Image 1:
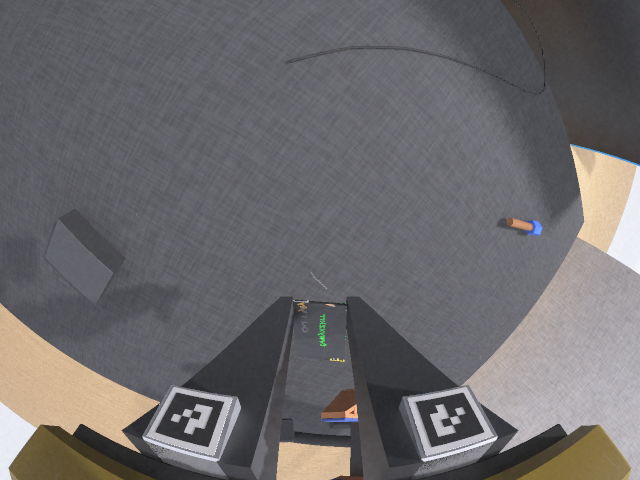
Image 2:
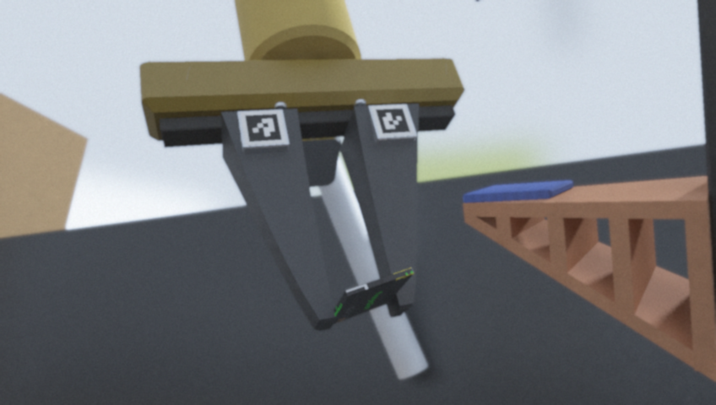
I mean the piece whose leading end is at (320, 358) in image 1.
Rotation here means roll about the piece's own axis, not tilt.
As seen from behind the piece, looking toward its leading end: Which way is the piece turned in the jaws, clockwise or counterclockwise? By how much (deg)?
10° clockwise
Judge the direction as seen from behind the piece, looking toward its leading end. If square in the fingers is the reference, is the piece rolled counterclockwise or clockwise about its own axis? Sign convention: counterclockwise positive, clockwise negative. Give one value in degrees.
-10
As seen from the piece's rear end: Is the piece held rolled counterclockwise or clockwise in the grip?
Clockwise
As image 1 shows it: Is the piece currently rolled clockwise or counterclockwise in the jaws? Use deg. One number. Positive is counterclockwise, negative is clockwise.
-10
